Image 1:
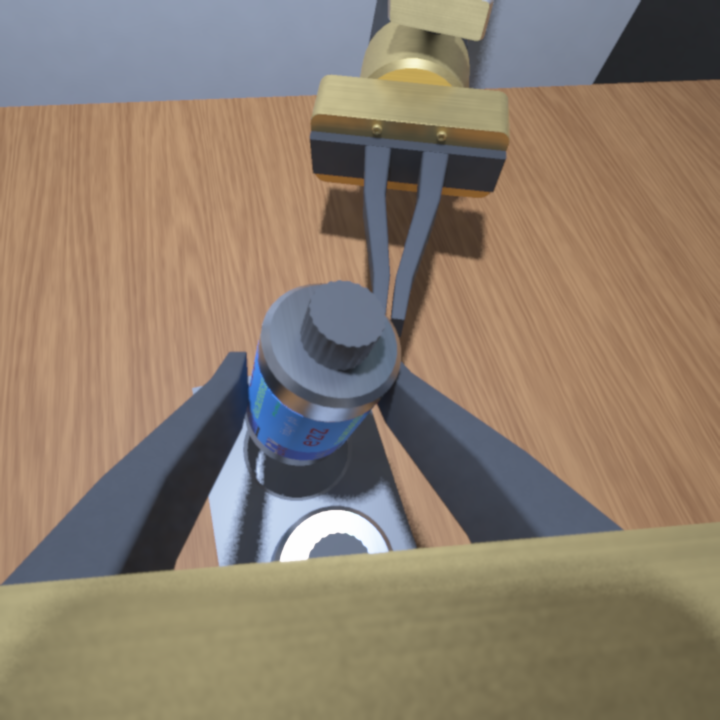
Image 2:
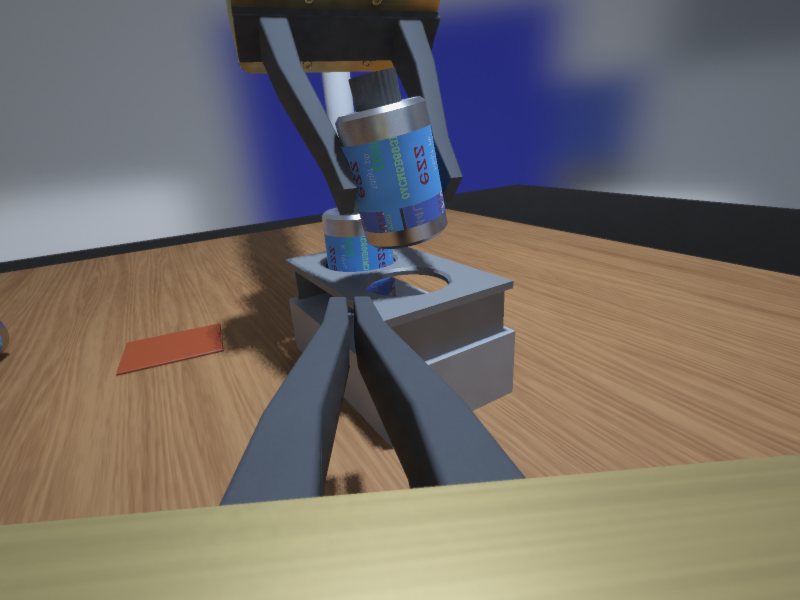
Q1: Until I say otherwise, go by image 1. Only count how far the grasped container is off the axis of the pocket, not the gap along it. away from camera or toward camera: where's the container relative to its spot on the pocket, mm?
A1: away from camera, 4.3 mm

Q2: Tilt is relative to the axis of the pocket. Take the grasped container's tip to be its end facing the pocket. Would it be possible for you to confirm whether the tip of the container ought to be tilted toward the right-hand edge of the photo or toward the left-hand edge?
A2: It ought to be tilted toward the right-hand edge.

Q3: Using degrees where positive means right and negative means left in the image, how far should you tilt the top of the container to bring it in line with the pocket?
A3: -10°

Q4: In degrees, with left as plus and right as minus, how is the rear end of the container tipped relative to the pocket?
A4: -10°
